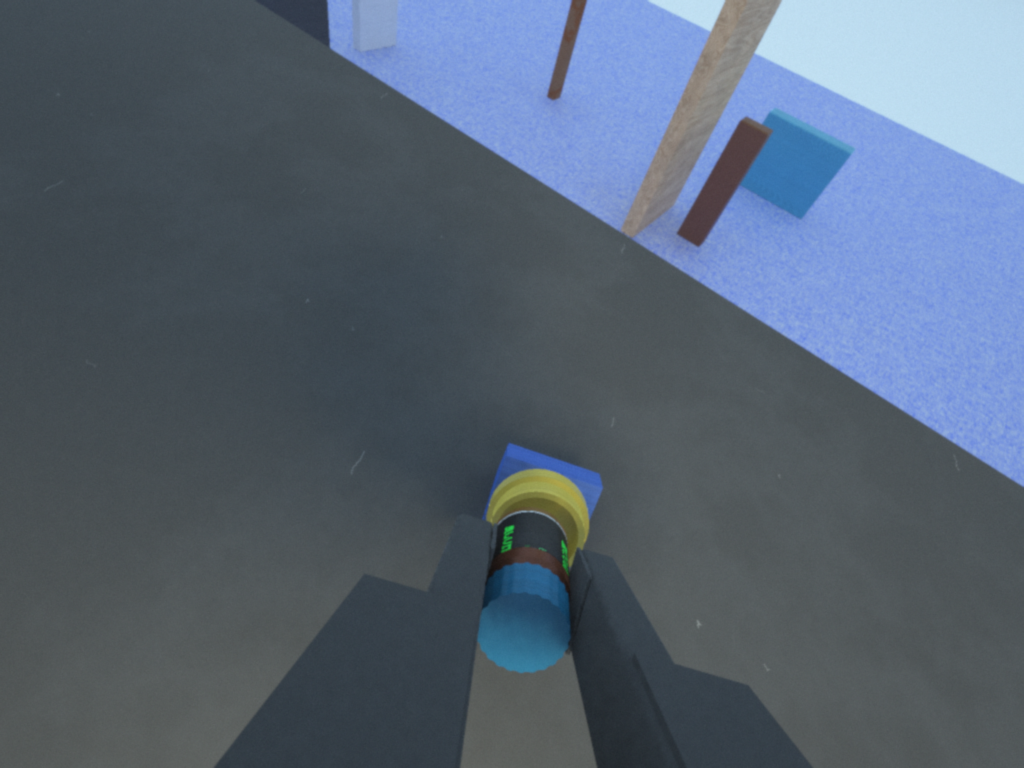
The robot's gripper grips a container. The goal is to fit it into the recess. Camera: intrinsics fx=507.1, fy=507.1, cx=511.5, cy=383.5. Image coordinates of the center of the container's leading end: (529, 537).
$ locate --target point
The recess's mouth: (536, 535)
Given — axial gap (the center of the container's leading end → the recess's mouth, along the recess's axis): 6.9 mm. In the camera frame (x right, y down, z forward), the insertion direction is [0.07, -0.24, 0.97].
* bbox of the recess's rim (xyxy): [495, 497, 578, 572]
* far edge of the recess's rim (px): (534, 571)
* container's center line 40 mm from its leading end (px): (523, 624)
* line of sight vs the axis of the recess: 31 degrees
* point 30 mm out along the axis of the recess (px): (534, 592)
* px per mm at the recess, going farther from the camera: 2.7
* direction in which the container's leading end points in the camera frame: [0.07, -0.24, 0.97]
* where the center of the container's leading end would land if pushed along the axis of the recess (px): (530, 526)
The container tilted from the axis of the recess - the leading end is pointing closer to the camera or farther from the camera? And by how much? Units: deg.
0 degrees
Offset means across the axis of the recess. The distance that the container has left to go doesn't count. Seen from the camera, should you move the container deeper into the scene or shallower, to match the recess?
Deeper
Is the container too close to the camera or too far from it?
Too close
